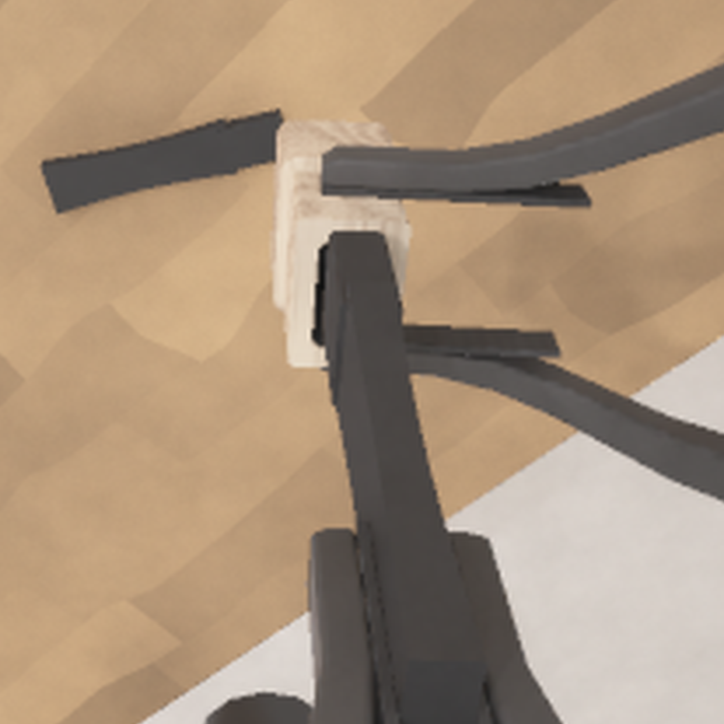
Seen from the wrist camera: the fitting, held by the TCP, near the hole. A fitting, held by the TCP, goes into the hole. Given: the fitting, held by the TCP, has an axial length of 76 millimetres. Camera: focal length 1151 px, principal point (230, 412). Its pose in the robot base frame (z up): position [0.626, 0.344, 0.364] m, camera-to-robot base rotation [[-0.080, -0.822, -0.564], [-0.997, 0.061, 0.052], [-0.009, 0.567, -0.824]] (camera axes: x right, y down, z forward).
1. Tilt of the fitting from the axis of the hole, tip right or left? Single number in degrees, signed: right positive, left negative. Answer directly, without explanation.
1

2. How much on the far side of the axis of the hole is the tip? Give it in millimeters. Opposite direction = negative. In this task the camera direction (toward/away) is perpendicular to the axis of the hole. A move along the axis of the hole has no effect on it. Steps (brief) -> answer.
Tip at (352, 278), hole at (347, 296)
Gap along the axis ≈ 3.8 mm
Pushed straight in, it lands at (350, 266)
Its miss has a component of 28.7 px towards the camera
Scale that way ≈ 6.86 px/mm
Offset = 28.7 / 6.86 = 4.2 mm
Answer: -4.2

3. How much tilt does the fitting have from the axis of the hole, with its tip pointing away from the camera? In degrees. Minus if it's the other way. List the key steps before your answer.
Tip at (352, 278)
50 mm back along its center line: (395, 522)
If it were straight, that would be at (398, 505)
The difference has a component of 16.8 px away from the camera
At about 8.76 px/mm, that's 16.8 / 8.76 = 1.9 mm
Its tail end leans asin(1.9 / 50) = 2° that way, so its tip points towards the camera
Answer: -2

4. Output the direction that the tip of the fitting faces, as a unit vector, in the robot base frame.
[-0.02, 0.00, -1.00]

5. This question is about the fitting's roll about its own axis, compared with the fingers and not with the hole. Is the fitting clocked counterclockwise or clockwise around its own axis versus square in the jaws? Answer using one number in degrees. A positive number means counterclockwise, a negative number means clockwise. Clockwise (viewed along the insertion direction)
0

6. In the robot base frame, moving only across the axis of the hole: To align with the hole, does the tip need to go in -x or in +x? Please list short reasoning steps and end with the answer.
Move right ≈ -1.1 mm, along [0.15, -0.99, -0.02]
Move away from the camera ≈ 4.2 mm, along [-0.99, -0.15, 0.06]
x: -1.1 × 0.15 + 4.2 × -0.99 = -4.3 mm
Answer: -x

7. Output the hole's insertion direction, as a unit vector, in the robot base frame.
[-0.06, 0.01, -1.00]

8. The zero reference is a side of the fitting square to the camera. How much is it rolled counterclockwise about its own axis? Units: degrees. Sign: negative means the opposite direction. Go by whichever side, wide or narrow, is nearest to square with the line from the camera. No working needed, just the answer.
-14

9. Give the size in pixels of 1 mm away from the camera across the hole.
6.8

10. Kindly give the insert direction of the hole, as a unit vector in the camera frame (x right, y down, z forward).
[0.01, -0.51, 0.86]

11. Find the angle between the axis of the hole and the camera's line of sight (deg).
26 degrees

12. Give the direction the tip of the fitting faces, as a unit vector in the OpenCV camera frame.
[0.01, -0.55, 0.84]

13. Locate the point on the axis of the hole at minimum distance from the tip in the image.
(349, 309)
